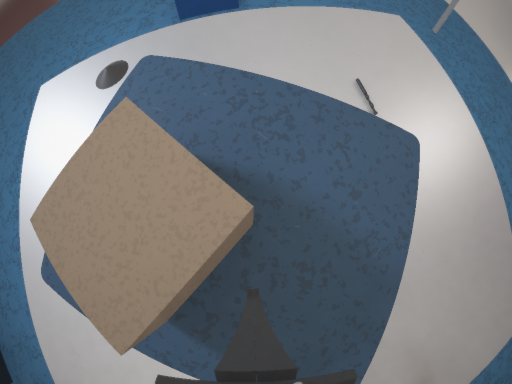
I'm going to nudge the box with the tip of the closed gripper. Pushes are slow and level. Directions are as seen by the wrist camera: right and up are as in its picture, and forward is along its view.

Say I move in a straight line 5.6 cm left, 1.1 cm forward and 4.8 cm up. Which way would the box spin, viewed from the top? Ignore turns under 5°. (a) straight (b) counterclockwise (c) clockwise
b

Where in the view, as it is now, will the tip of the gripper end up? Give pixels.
(181, 224)
